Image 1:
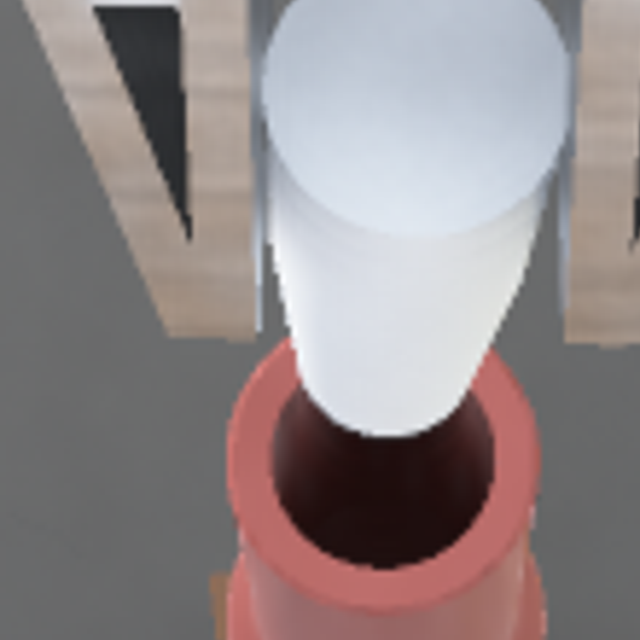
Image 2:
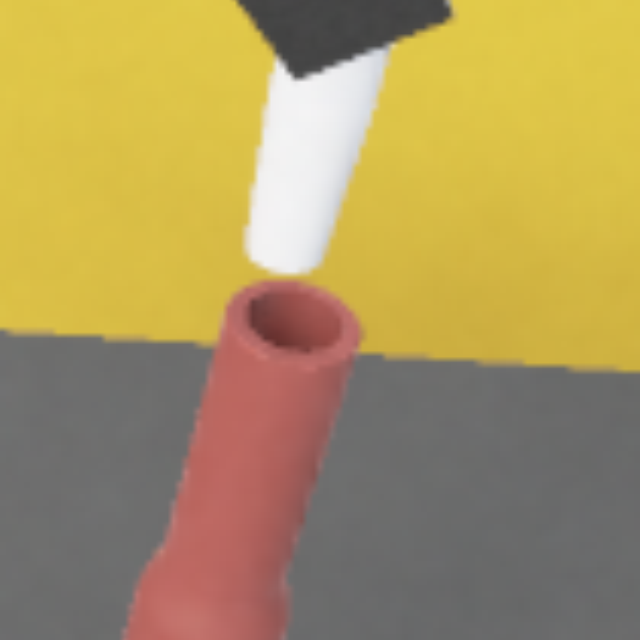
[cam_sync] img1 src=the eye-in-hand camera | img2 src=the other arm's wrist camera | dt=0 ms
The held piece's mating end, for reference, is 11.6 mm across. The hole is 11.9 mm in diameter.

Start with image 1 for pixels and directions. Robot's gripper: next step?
Shift the held piece 3 mm toward the bottom of the picture. Then guide it straight in.
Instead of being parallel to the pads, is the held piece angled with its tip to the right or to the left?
left
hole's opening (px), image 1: [382, 457]
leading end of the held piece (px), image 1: [387, 347]
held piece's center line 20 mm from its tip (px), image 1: [400, 232]
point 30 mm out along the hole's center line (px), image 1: [380, 312]
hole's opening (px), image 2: [294, 320]
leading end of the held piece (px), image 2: [284, 250]
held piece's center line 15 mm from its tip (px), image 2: [311, 140]
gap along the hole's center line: 10 mm
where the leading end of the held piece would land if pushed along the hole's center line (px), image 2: [265, 316]
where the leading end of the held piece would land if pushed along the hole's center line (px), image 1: [387, 393]
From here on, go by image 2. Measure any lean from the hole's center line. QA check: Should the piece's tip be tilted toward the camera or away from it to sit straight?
The tip should be tilted 2° away from the camera.
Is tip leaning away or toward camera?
toward
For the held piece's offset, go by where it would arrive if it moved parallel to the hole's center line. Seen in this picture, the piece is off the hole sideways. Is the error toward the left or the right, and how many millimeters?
Toward the left, 3 mm
